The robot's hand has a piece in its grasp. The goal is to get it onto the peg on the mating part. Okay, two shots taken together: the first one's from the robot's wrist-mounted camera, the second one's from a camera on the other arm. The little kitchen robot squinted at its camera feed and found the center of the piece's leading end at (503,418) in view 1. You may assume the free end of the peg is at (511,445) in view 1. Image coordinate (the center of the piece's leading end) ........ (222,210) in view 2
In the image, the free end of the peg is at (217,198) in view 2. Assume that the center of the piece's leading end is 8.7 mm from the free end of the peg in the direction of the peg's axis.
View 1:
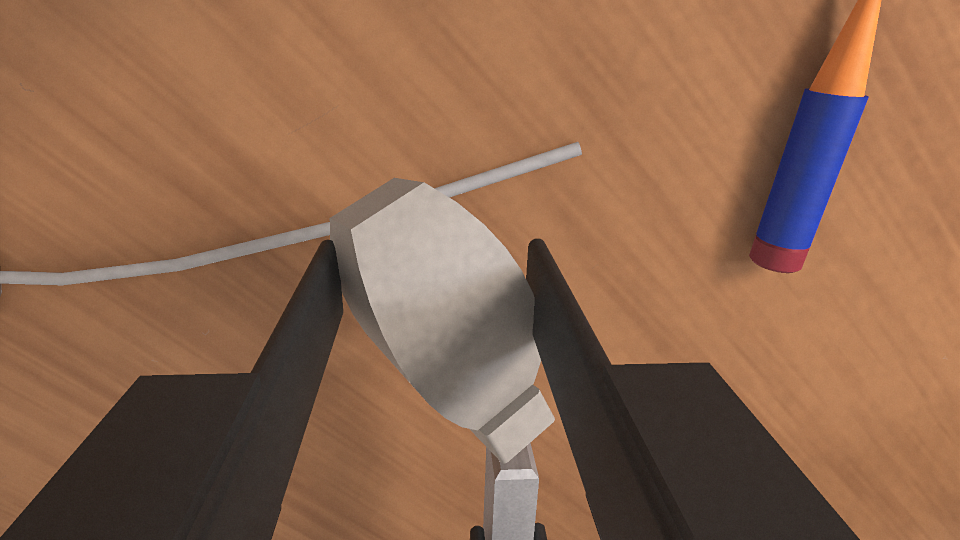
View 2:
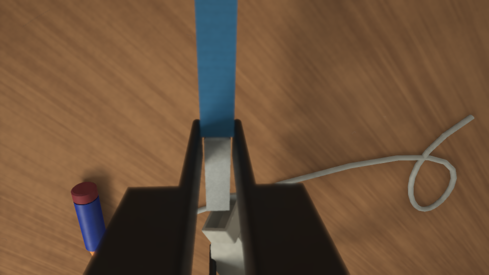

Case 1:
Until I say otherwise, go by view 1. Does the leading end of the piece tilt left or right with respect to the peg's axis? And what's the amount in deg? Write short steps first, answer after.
Leading end at (503,418)
50 mm back along its center line: (406,254)
If it were straight, that would be at (514,227)
The difference has a component of 105.0 px left
At about 4.74 px/mm, that's 105.0 / 4.74 = 22.2 mm
Its back end leans asin(22.2 / 50) = 26° that way, so its leading end points right
Answer: right, 26°

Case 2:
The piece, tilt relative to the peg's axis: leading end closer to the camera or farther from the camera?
farther

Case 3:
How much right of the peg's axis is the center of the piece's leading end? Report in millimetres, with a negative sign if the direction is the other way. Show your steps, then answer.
Leading end at (503,418), peg at (511,445)
Gap along the axis ≈ 8.7 mm
Pushed straight on, it lands at (502,445)
Its miss has a component of 9.4 px left
Scale that way ≈ 3.94 px/mm
Offset = 9.4 / 3.94 = 2.4 mm
Answer: -2.4

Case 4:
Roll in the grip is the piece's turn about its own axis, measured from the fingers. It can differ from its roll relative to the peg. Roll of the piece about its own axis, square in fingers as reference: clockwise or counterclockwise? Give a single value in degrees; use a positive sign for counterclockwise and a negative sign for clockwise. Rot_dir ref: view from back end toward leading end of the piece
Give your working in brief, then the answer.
Across its leading end, its midline runs from (478,439) to (528,397)
Square in the fingers, that would run from (474,430) to (533,405)
So it's rolled about 26° counterclockwise
Answer: 26

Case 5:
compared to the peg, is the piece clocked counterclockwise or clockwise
counterclockwise
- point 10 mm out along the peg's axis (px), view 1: (513,413)
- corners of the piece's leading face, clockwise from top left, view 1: (457,416), (503,378), (557,420), (504,466)
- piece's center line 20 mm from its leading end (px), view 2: (238,233)
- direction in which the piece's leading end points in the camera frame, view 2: [-0.42, -0.78, -0.47]
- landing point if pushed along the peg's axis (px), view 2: (222,198)
